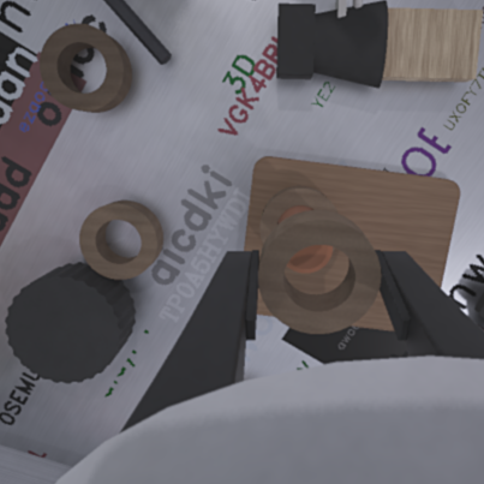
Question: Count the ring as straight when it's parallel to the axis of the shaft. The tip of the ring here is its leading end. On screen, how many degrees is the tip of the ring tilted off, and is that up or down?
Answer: 4.8°, up

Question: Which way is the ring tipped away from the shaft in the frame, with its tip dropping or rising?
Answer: rising

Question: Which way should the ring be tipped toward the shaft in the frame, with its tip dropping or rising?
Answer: dropping

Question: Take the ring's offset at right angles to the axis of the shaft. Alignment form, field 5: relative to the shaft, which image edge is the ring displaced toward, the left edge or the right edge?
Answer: Right edge

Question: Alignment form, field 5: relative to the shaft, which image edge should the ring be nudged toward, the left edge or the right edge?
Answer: Left edge
